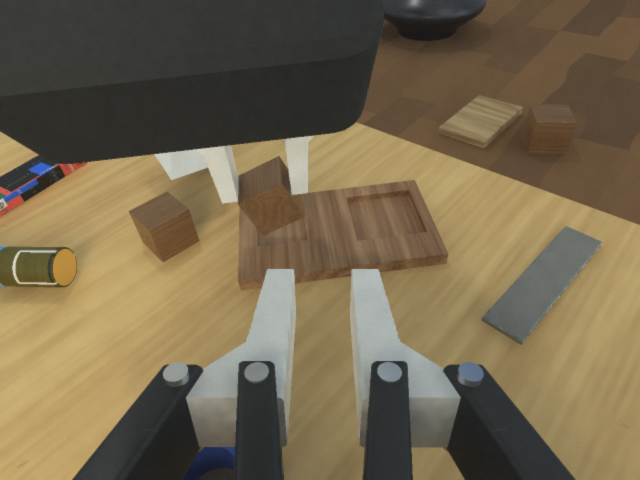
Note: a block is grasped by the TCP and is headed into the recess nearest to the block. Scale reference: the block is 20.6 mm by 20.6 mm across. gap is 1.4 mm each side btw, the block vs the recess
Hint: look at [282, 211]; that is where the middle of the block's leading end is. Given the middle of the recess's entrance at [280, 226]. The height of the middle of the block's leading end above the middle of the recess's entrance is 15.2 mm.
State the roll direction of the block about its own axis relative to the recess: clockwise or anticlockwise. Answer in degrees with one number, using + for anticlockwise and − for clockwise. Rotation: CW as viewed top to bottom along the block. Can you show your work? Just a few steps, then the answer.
Across its bottom, its midline runs from [262, 220] to [302, 202]
Matched to the recess, that would run from [262, 220] to [302, 202]
So it's rolled about 0°
Answer: 0
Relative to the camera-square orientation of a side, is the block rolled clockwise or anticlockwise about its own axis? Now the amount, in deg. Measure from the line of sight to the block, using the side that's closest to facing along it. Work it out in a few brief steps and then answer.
Across its bottom, its midline runs from [262, 220] to [302, 202]
Square to the camera, that would run from [263, 225] to [300, 198]
So it's rolled about 19° clockwise
Answer: 19° clockwise
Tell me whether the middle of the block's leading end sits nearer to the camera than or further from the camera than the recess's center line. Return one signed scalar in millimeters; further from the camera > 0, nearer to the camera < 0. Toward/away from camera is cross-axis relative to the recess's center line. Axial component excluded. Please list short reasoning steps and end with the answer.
Bottom at [282, 211], recess at [280, 226]
Gap along the axis ≈ 15.2 mm
Pushed straight in, it lands at [286, 236]
Its miss has a component of 10.3 px nearer to the camera
Scale that way ≈ 1.39 px/mm
Offset = 10.3 / 1.39 = 7.4 mm
Answer: -7.4
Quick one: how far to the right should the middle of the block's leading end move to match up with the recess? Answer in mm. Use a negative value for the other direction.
-1.9
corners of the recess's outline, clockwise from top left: [256, 214], [302, 208], [307, 240], [257, 246]
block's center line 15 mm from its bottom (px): [265, 188]
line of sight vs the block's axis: 55°
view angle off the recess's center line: 49°
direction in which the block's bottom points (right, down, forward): [0.43, 0.63, 0.65]
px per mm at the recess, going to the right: 2.1
